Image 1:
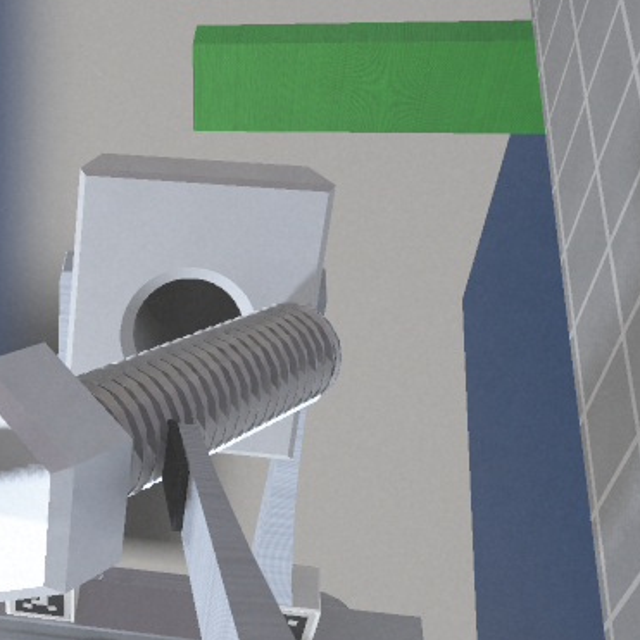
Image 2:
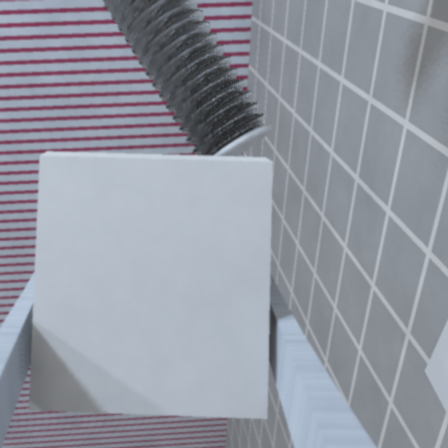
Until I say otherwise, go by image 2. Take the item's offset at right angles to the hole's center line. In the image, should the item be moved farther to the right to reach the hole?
No

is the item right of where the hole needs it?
yes

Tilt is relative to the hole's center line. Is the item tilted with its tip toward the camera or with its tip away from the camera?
It's tilted 7° with its tip away from the camera.

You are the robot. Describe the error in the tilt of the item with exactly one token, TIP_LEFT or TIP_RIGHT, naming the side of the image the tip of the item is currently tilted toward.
TIP_RIGHT

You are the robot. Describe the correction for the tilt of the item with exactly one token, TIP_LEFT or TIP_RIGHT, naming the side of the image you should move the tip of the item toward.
TIP_LEFT

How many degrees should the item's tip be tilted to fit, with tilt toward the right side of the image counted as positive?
-33°
